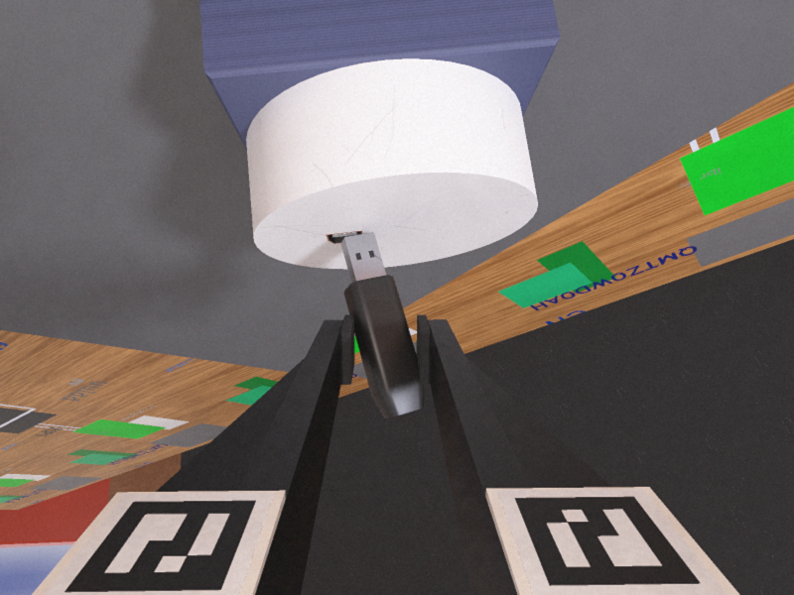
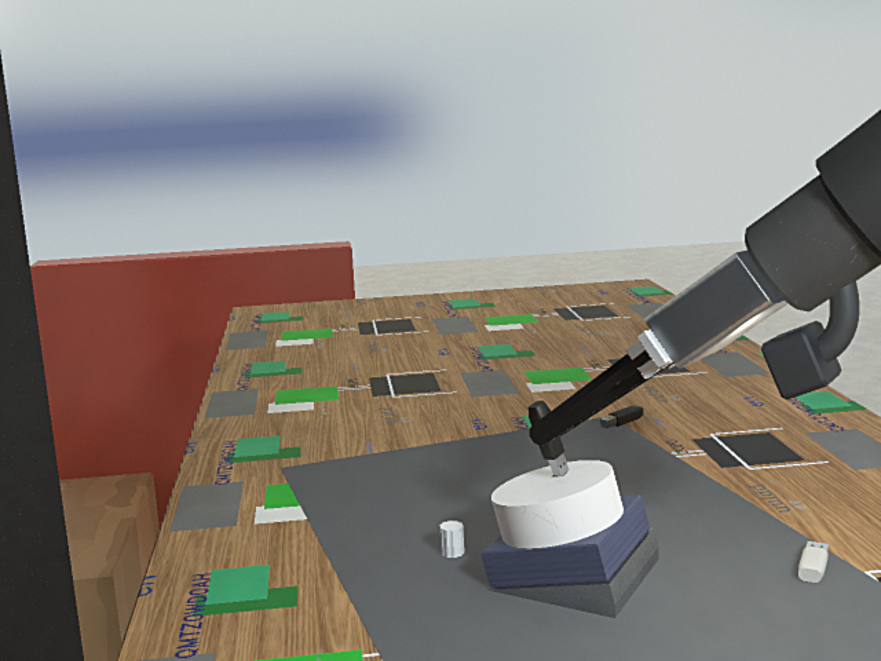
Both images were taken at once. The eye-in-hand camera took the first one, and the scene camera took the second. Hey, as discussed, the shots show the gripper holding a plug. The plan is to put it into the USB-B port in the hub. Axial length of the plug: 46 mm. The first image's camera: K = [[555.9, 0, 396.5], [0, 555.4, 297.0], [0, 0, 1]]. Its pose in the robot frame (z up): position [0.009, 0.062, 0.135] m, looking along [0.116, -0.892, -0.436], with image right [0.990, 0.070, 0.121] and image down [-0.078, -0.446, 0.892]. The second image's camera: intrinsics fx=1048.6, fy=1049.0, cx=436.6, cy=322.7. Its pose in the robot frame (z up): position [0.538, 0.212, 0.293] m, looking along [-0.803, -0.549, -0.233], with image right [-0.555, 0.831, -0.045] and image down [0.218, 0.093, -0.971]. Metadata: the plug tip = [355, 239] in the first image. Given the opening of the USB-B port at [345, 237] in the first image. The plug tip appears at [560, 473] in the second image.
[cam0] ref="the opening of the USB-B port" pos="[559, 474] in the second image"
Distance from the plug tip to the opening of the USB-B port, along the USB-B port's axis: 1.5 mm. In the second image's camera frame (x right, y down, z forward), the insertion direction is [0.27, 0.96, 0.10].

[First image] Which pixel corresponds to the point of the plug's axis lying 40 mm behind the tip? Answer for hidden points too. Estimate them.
[398, 390]
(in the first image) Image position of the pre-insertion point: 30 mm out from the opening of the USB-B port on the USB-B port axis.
[357, 351]
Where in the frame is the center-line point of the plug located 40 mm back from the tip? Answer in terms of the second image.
[539, 413]
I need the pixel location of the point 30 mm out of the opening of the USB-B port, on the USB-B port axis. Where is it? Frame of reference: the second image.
[546, 426]
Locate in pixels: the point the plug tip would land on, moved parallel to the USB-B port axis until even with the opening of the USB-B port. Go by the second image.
[561, 475]
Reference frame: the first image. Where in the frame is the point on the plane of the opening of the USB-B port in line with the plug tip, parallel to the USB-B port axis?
[355, 233]
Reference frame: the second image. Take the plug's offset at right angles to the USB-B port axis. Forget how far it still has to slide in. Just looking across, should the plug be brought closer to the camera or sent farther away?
farther away
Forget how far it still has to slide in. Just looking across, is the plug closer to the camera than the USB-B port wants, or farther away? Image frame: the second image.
closer
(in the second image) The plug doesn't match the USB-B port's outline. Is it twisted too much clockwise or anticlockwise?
clockwise
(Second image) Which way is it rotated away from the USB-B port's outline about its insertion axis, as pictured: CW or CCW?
CW
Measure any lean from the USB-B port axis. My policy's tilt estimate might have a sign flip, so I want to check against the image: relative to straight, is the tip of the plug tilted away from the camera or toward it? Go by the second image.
The tip is tilted away from the camera.
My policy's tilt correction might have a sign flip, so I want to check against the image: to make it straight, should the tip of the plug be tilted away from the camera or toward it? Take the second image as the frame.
The tip should be tilted toward the camera.
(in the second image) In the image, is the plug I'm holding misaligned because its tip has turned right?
Yes
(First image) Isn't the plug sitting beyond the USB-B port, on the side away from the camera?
No
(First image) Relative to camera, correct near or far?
Far
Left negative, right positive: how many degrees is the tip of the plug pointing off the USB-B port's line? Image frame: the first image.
-9°
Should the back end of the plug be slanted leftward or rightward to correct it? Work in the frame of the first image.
It should be slanted leftward.
